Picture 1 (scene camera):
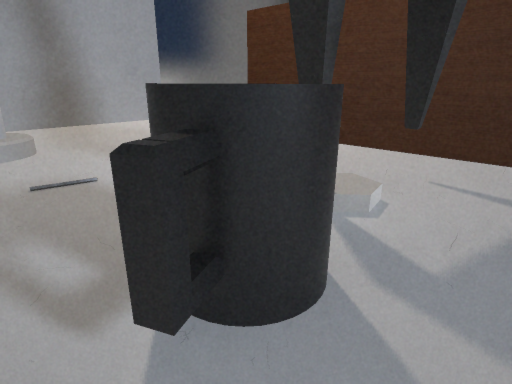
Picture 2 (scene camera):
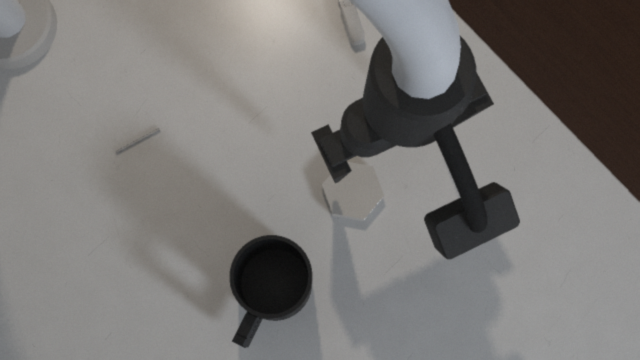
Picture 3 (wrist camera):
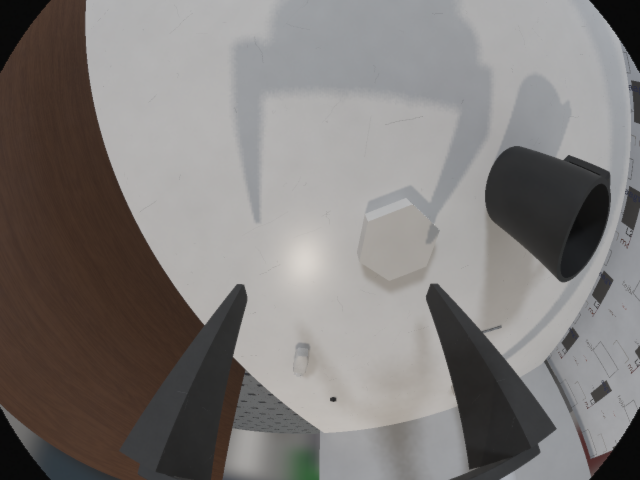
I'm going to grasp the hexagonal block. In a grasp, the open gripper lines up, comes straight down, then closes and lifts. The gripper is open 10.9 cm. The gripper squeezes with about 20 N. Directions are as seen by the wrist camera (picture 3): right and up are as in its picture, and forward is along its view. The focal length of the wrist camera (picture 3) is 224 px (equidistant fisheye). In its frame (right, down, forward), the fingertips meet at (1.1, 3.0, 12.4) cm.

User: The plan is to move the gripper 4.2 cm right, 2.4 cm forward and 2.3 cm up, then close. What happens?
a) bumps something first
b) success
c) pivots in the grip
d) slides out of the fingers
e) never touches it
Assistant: b
